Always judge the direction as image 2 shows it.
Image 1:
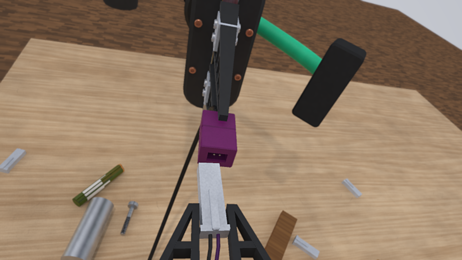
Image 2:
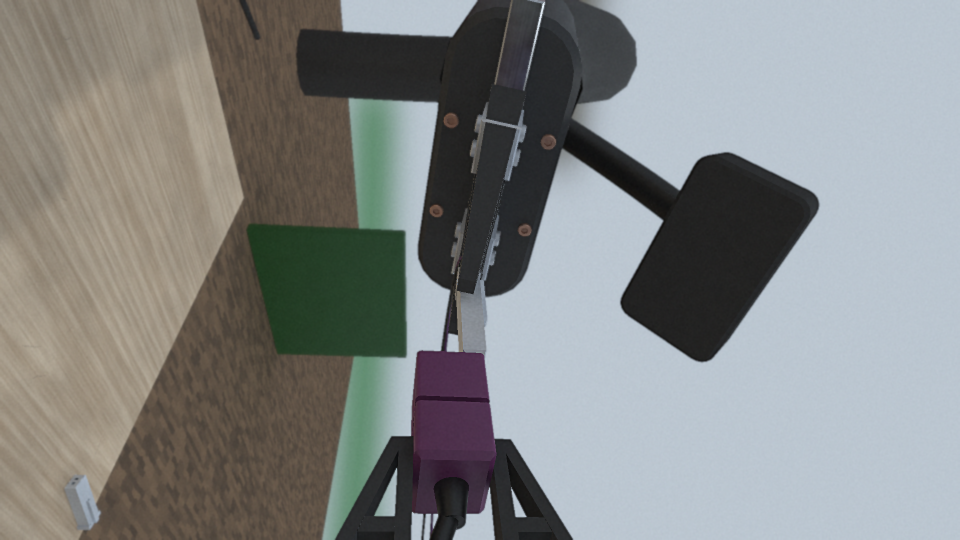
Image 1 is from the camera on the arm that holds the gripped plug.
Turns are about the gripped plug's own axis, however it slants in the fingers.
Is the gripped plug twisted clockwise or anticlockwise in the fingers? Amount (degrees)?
4 degrees anticlockwise
